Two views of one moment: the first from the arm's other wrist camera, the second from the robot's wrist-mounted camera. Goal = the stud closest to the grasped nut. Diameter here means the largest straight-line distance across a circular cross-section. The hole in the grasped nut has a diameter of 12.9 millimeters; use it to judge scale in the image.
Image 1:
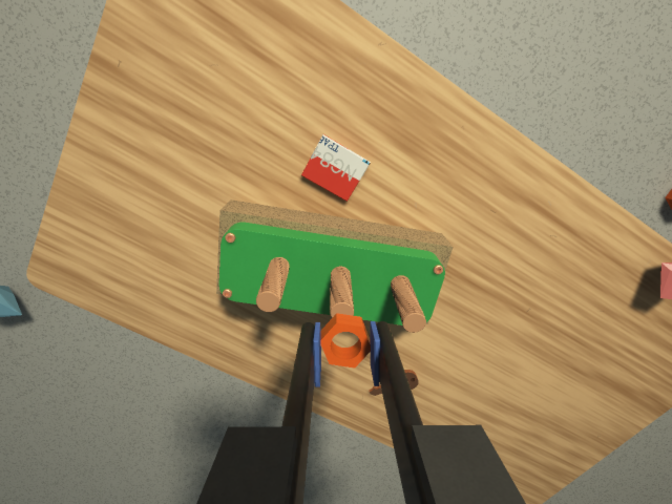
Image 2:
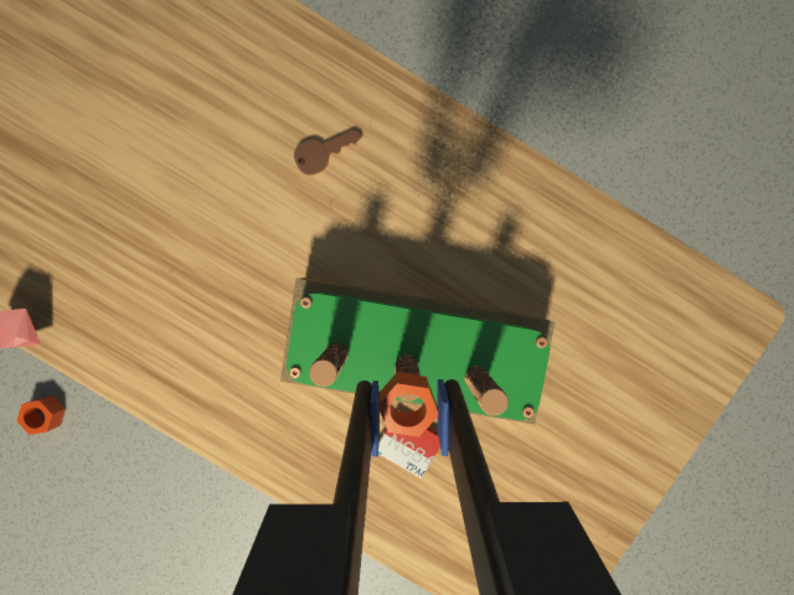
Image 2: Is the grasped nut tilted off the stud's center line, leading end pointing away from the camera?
No

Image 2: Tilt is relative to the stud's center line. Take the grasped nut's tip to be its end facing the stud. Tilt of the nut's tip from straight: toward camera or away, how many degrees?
Toward, 10°

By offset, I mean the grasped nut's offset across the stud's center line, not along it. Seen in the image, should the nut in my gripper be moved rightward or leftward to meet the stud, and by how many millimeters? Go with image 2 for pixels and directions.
Rightward, 0.9 mm

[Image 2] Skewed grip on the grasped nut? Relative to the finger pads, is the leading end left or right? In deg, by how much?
0 deg

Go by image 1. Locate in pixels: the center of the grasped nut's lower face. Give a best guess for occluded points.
(345, 334)

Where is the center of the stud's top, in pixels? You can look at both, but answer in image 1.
(342, 313)

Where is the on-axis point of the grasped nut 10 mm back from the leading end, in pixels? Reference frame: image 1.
(345, 345)

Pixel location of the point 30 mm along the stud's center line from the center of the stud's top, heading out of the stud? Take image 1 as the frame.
(343, 353)

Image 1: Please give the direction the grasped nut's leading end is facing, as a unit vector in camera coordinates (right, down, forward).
[0.01, -0.23, 0.97]

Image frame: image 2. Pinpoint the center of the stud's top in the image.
(408, 387)

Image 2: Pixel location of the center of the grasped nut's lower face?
(407, 397)

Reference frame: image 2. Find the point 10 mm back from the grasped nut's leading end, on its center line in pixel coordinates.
(408, 410)

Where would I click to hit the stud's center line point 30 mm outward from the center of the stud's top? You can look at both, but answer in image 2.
(411, 412)

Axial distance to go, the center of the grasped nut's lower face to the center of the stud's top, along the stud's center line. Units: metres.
0.0158 m

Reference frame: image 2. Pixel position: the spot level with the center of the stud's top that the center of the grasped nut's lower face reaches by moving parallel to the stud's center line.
(406, 385)

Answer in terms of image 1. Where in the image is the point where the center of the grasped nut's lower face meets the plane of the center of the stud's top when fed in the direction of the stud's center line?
(344, 314)
